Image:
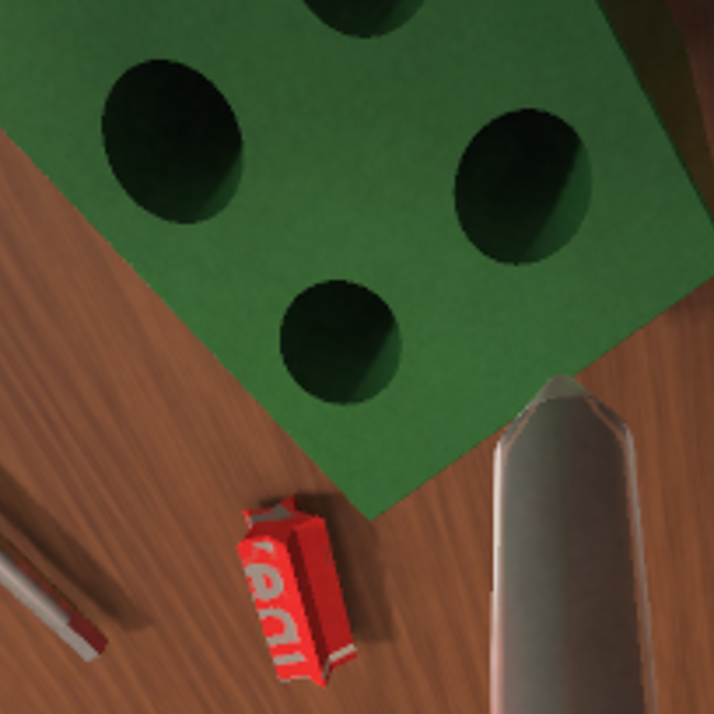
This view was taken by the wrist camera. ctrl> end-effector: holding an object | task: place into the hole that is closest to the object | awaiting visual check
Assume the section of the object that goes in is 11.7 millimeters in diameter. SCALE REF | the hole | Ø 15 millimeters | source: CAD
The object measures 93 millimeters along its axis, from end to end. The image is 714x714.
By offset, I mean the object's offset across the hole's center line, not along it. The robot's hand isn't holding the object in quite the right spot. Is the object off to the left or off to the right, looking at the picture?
It's off to the right.
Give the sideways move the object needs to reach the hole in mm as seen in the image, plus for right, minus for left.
-2.5 mm
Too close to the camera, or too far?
Too close.
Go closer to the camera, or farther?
Farther.
